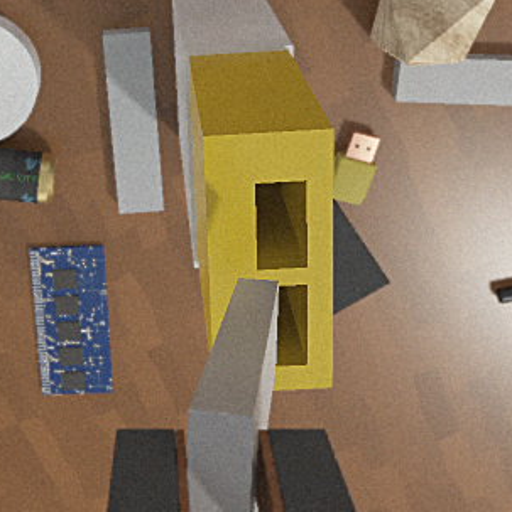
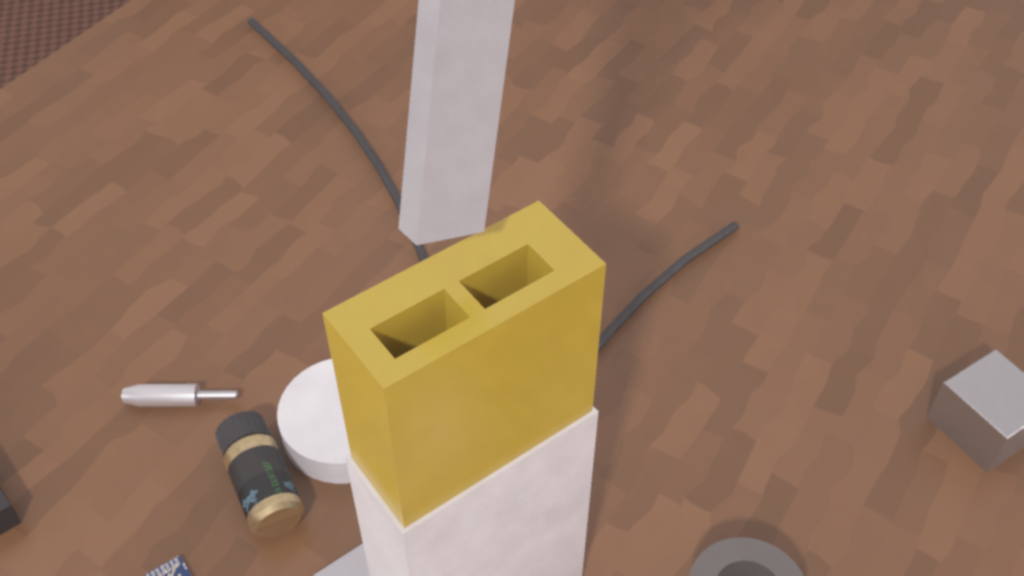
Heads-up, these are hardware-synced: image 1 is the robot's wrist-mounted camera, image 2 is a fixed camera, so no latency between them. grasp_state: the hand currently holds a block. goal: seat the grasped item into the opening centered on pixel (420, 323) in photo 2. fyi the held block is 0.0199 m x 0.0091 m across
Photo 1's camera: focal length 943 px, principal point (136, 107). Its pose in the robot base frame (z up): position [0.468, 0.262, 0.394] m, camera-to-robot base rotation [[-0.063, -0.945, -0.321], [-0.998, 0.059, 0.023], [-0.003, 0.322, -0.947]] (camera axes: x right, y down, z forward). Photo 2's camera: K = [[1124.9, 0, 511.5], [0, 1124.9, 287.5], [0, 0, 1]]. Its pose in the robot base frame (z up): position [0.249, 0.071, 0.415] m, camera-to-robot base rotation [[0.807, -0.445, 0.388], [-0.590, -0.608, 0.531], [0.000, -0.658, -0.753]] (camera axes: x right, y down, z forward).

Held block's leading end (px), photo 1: (256, 322)
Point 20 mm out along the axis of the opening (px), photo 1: (295, 373)
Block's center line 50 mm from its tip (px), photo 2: (462, 41)
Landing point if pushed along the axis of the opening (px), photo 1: (247, 280)
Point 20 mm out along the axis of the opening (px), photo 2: (415, 271)
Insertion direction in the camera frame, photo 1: [0.00, -0.32, 0.95]
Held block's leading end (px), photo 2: (441, 230)
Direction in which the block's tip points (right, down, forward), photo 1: [0.19, -0.05, 0.98]
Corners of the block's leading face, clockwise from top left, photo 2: (398, 228), (465, 216), (483, 231), (416, 245)
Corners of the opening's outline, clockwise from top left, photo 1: (257, 287), (307, 284), (307, 364), (259, 367)
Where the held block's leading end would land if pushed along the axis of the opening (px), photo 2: (445, 280)
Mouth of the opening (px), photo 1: (283, 326)

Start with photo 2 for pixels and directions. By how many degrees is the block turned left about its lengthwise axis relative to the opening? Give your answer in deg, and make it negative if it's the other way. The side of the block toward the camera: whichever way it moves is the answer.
4

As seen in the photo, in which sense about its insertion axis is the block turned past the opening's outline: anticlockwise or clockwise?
clockwise
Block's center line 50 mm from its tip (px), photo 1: (238, 400)

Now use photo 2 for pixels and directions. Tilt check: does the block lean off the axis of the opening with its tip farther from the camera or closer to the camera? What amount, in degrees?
Closer, 17 degrees

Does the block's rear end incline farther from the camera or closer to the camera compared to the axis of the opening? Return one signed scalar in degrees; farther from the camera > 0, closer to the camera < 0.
17

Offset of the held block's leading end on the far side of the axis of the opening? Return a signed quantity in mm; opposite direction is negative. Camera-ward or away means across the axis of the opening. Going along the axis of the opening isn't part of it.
14.0
